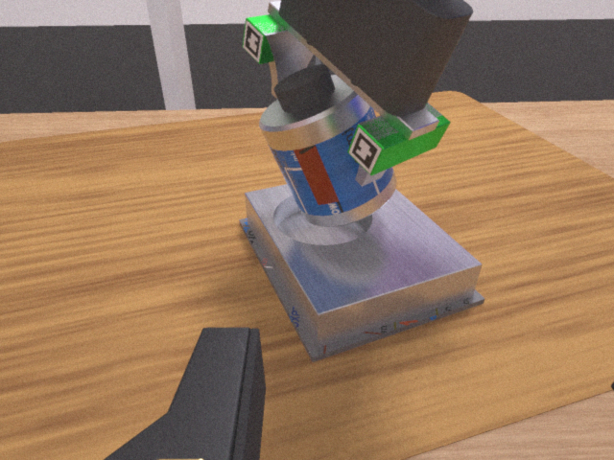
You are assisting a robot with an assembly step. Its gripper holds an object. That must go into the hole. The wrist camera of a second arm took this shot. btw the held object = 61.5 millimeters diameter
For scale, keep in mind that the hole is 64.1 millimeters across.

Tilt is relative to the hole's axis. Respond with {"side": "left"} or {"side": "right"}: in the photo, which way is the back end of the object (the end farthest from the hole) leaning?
{"side": "left"}
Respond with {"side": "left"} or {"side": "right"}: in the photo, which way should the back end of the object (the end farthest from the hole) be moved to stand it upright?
{"side": "right"}
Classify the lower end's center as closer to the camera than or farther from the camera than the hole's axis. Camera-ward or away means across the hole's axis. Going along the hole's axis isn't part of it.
closer
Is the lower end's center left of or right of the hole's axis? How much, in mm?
right, 16 mm
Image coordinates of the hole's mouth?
(322, 215)
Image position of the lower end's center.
(349, 197)
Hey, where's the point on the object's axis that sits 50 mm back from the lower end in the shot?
(319, 125)
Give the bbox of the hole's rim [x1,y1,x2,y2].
[273, 190, 372, 245]
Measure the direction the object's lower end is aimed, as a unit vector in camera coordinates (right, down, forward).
[0.38, 0.76, 0.53]
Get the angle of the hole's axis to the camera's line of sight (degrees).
56 degrees
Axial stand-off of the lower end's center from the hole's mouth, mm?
17 mm
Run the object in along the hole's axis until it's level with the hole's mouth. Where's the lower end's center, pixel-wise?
(347, 219)
